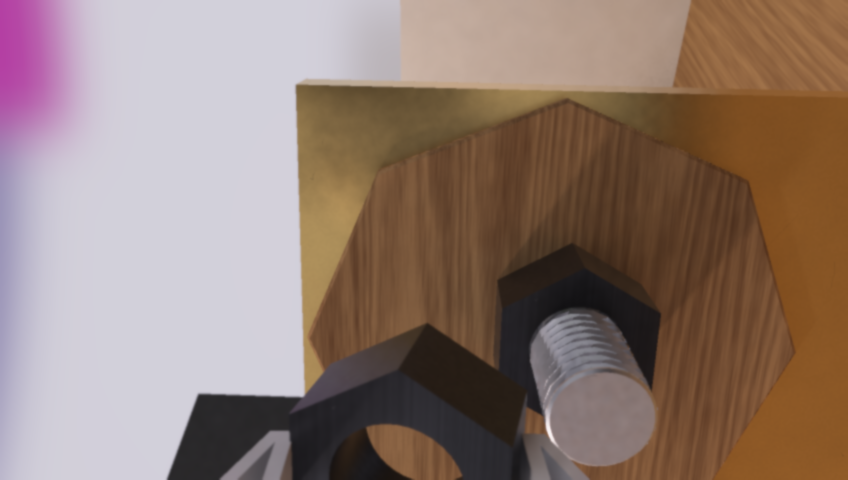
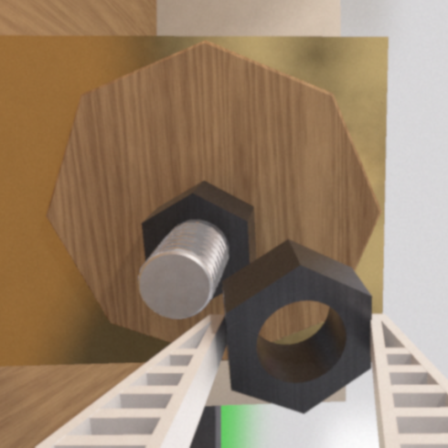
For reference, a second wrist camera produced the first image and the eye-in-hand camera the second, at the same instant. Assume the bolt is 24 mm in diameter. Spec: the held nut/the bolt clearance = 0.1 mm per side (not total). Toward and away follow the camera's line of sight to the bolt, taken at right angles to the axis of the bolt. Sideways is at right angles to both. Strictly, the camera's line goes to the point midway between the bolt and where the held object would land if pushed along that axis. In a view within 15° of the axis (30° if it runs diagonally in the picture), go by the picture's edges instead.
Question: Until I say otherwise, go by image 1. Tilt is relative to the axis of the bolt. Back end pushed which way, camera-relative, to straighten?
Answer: Away from the camera.
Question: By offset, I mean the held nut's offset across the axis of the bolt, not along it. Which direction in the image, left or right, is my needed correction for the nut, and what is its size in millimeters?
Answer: Right, 35.2 mm
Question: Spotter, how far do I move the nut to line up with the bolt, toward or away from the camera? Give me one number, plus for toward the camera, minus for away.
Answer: -10.0 mm
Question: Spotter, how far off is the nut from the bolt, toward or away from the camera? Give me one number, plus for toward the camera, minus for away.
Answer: +10.0 mm
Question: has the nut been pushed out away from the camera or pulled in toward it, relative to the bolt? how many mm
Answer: pulled in toward the camera, 10.0 mm
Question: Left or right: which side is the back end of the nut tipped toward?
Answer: Left
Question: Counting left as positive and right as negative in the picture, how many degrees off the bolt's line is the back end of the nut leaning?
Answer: 12°
